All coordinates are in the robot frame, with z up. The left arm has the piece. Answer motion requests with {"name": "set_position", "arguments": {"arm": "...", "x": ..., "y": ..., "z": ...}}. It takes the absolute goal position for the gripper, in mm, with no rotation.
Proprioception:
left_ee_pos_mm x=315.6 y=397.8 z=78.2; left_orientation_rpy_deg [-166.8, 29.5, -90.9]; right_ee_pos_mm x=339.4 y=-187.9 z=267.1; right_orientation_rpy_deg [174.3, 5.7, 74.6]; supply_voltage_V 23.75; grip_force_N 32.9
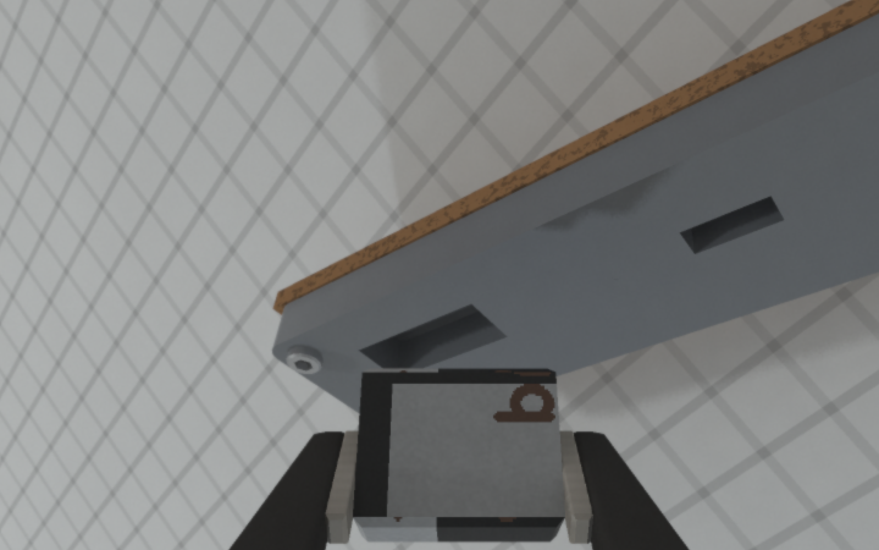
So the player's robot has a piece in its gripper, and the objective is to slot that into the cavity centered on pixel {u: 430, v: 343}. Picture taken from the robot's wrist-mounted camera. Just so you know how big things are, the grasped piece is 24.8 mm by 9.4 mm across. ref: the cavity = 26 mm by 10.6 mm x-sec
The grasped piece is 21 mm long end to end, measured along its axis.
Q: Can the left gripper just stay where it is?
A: {"name": "set_position", "arguments": {"arm": "left", "x": 315.6, "y": 397.8, "z": 78.2}}

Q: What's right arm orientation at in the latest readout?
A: [174.3, 5.7, 74.6]
